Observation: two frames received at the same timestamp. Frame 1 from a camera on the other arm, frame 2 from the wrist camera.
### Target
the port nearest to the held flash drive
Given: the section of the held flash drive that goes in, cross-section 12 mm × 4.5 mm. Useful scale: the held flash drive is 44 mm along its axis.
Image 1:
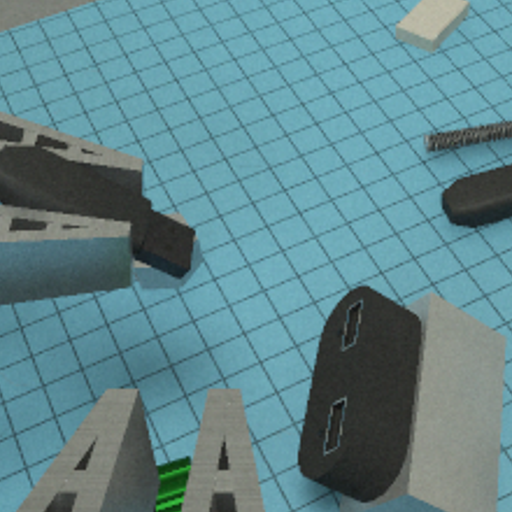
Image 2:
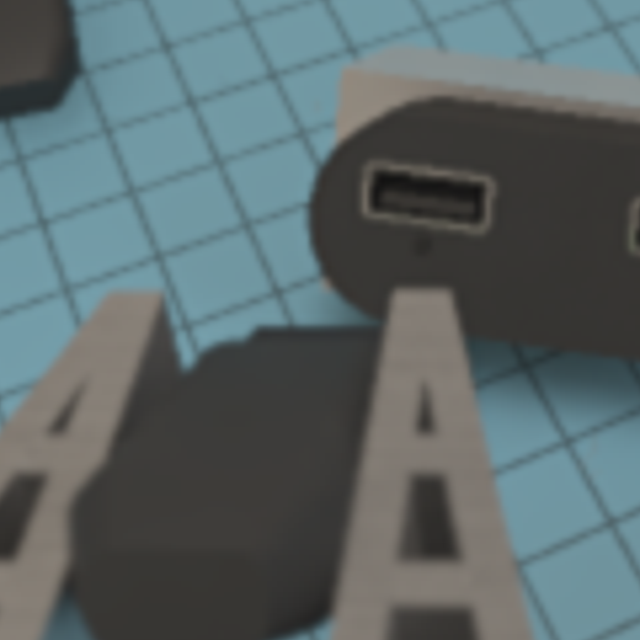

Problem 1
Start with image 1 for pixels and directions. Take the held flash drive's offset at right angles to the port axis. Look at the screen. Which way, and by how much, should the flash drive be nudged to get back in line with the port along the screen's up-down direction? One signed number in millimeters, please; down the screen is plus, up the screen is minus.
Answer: -4.0 mm
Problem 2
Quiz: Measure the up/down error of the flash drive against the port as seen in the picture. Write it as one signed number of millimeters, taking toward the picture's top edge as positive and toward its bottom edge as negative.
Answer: -4.0 mm
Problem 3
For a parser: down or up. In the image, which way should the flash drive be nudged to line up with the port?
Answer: up
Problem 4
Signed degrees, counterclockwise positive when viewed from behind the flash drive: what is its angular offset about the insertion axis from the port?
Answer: +7
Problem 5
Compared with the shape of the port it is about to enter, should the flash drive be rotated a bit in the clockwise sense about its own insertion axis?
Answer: Yes
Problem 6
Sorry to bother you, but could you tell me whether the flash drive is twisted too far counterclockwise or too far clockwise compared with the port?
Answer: Counterclockwise
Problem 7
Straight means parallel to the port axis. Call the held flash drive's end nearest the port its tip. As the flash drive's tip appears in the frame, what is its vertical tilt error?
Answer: Tip tilted up
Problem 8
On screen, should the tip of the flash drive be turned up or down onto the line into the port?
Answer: down
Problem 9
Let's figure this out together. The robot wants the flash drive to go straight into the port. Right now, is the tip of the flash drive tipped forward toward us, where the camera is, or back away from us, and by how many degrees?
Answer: Back away from us, 3 degrees.
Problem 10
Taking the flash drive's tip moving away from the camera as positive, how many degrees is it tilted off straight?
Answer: 3°
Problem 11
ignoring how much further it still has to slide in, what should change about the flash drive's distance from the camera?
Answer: make it closer
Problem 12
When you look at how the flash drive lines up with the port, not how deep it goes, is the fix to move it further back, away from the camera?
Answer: No
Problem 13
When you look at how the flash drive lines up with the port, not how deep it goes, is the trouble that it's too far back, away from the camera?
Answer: Yes
